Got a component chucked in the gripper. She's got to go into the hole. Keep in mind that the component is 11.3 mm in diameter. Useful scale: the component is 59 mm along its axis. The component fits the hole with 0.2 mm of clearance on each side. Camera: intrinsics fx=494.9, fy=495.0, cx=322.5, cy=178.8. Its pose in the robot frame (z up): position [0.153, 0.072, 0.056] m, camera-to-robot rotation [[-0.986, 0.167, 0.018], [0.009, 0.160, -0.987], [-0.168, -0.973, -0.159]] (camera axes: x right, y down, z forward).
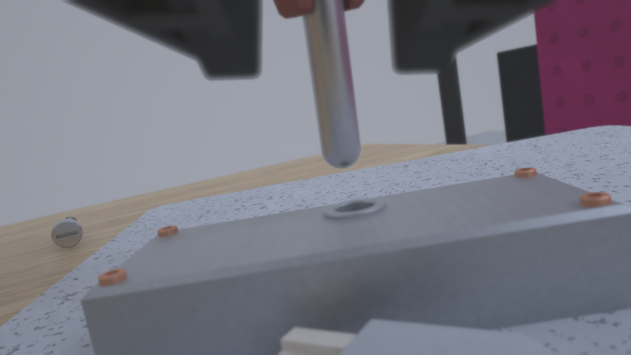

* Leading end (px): [343, 167]
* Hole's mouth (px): [354, 206]
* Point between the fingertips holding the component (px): [322, 13]
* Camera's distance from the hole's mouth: 14.2 cm
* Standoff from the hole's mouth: 11.1 mm
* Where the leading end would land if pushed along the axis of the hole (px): [349, 204]
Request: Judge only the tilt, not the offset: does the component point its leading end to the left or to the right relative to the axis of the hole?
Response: Left
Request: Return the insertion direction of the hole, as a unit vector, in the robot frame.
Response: [0.00, 0.00, -1.00]
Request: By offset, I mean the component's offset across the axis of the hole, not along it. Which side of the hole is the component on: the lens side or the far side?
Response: the far side
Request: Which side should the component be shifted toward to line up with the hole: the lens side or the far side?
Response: the lens side
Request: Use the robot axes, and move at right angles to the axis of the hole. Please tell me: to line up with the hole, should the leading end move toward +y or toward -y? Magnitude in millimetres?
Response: 2.6 mm +y
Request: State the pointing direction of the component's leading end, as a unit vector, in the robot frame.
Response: [0.03, -0.10, -0.99]
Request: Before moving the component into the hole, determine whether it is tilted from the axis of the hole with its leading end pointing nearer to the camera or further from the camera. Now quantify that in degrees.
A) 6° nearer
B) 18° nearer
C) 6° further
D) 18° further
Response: C
